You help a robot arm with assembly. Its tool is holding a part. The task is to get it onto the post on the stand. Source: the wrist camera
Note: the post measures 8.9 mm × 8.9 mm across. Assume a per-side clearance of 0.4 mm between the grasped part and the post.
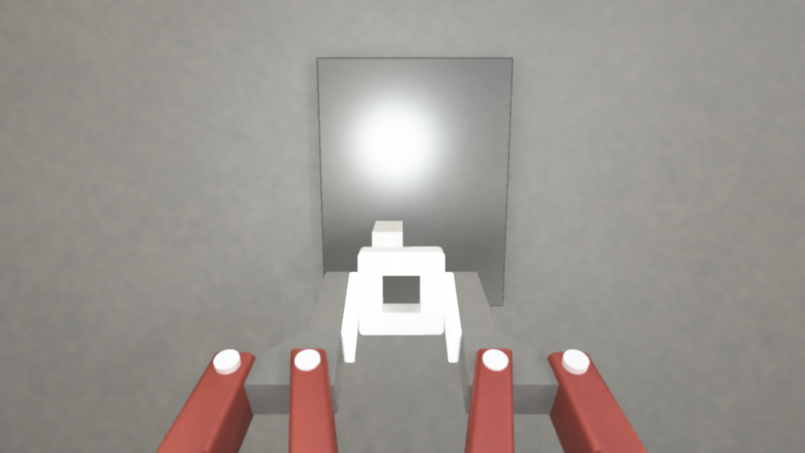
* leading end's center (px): [401, 285]

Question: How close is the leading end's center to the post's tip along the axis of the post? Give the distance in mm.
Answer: Hard to tell when looking along the axis: roughly 10 to 24 mm. A side view would settle it.
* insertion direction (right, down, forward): [0.00, -0.18, 0.98]

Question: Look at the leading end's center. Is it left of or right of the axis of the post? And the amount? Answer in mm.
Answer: 4 mm right

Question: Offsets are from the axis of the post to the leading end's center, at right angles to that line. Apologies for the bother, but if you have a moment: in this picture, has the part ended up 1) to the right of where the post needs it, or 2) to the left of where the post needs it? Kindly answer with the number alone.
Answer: 1
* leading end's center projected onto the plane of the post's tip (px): [401, 268]
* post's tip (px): [387, 248]
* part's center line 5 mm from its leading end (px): [401, 291]
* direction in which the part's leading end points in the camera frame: [-0.01, -0.18, 0.98]
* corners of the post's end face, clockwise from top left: [377, 239], [396, 239], [396, 257], [378, 257]
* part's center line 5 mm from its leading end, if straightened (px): [401, 291]
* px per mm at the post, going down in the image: 3.4

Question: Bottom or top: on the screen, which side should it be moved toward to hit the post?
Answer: top

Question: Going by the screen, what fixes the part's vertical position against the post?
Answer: Bring it higher
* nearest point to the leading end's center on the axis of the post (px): [385, 262]
